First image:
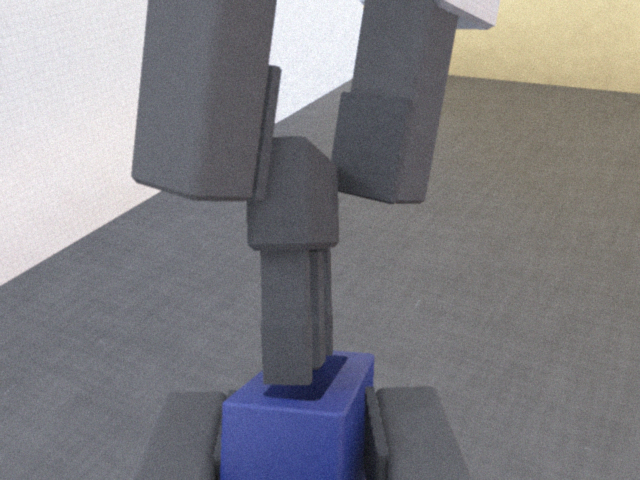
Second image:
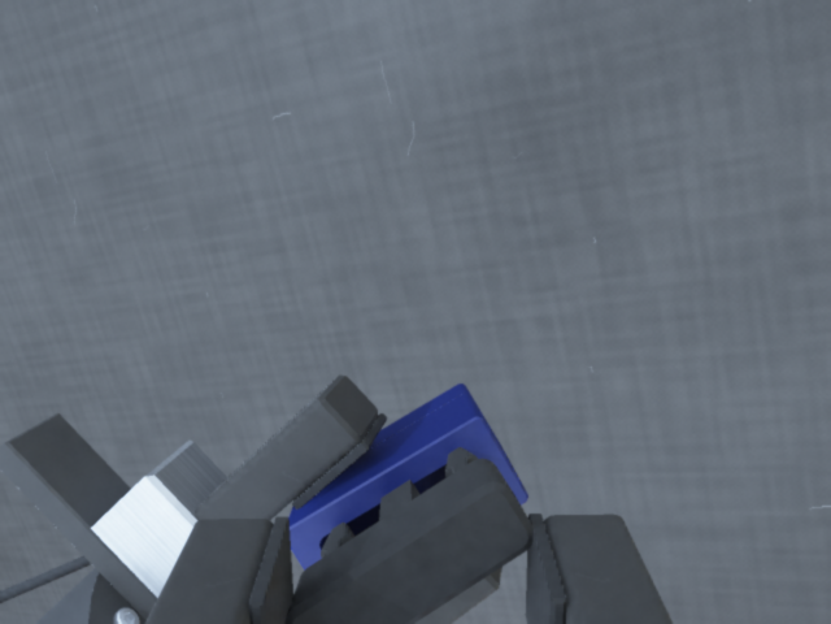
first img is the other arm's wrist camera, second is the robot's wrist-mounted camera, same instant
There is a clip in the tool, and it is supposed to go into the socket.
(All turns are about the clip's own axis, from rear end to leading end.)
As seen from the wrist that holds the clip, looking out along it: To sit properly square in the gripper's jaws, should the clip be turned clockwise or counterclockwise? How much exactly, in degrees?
clockwise, 32°
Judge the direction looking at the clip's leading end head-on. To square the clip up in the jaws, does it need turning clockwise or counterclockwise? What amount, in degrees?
counterclockwise, 32°
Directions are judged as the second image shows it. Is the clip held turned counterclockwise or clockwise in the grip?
counterclockwise
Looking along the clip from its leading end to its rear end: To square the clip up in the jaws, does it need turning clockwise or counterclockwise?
counterclockwise
